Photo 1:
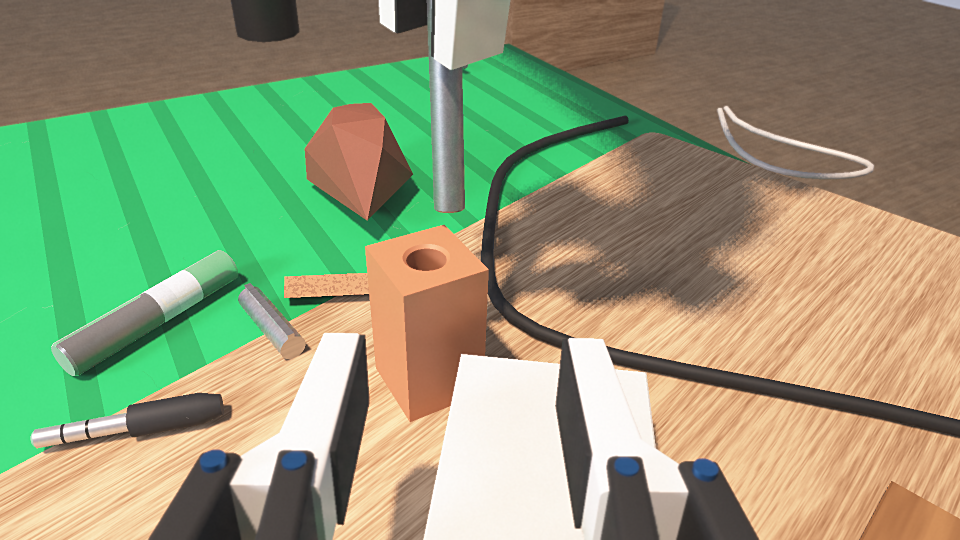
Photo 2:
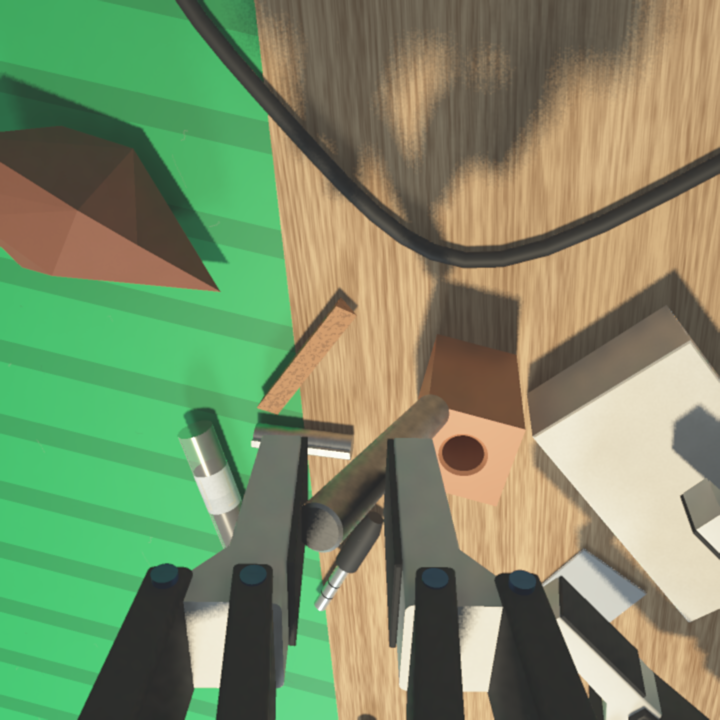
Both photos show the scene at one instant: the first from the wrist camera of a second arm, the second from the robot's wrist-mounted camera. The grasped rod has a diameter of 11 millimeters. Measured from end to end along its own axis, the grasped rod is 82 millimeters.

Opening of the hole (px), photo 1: (426, 257)
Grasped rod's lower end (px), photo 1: (449, 209)
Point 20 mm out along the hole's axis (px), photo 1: (425, 205)
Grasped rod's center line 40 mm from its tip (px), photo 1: (446, 93)
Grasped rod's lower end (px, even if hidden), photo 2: (432, 411)
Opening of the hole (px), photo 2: (463, 455)
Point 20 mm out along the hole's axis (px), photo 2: (461, 490)
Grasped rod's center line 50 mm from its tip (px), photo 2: (373, 471)
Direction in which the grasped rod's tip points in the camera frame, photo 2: [0.37, -0.23, 0.90]
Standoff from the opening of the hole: 6.6 mm
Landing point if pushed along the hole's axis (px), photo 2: (433, 401)
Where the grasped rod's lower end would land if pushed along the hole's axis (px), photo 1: (449, 225)
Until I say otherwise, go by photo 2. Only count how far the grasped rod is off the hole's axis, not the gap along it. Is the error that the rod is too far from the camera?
No
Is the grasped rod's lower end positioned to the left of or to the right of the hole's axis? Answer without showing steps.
Left
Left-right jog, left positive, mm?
-10.4 mm
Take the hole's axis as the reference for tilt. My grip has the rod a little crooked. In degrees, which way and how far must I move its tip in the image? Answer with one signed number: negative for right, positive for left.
14°
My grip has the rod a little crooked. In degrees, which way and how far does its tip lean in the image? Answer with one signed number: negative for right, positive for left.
-14°
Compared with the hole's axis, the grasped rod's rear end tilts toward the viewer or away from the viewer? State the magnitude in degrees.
Toward, 10 degrees
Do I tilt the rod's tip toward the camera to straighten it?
Yes.
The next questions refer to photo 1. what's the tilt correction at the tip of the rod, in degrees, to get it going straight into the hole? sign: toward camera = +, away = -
-17°
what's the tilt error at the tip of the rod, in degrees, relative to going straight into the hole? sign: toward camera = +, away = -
+17°
